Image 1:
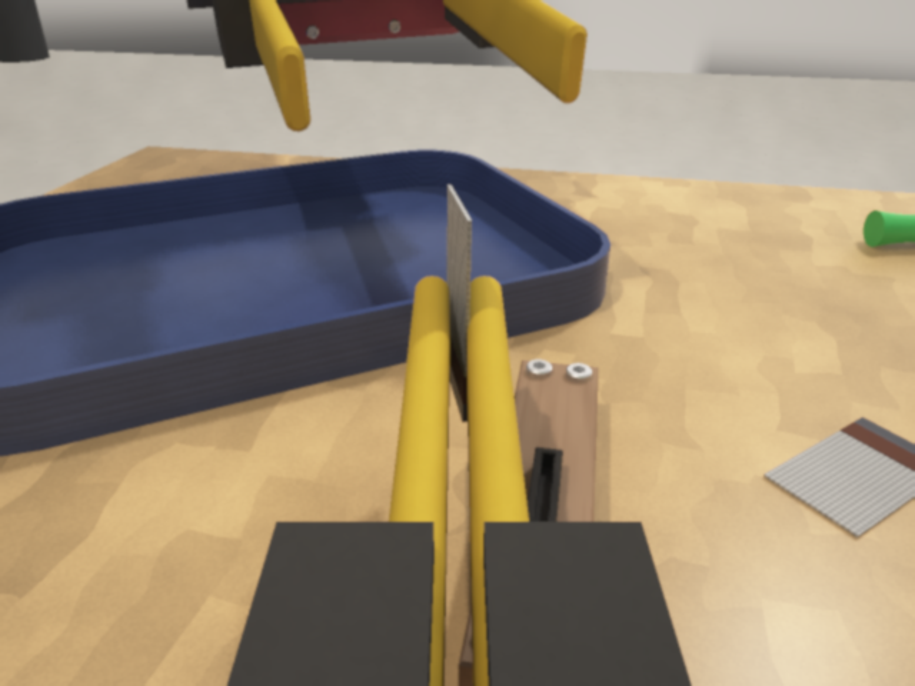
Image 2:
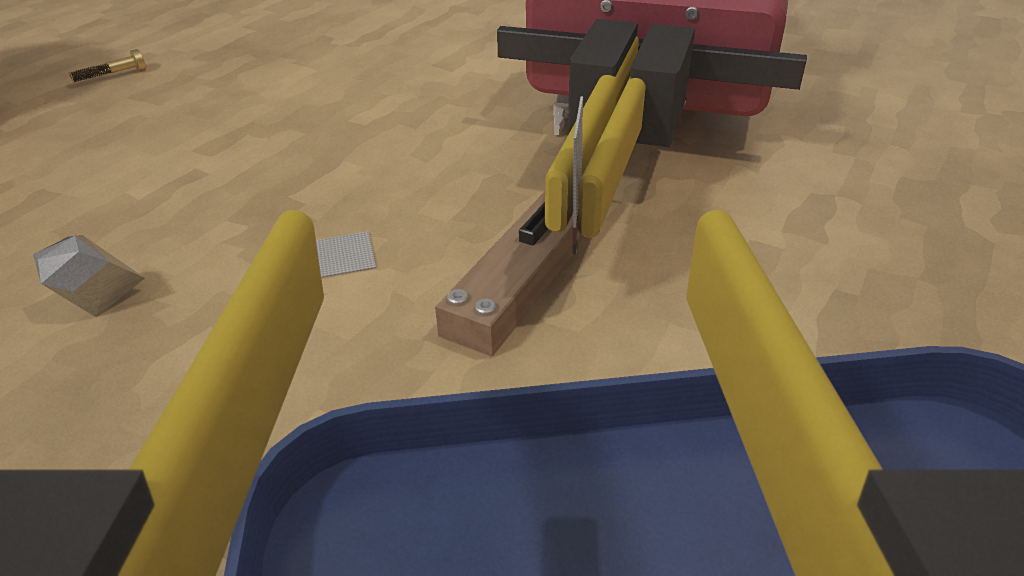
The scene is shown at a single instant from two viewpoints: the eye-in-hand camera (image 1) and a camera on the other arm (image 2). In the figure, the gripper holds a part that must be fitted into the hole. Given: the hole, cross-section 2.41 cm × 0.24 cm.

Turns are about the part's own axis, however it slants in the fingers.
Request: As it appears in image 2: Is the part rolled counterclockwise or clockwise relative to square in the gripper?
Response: counterclockwise
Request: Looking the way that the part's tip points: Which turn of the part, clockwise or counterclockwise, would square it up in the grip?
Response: clockwise
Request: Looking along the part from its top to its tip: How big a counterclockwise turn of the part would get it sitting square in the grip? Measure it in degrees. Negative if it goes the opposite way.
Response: -9
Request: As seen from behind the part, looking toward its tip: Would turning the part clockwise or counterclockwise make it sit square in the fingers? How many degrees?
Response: 9° clockwise
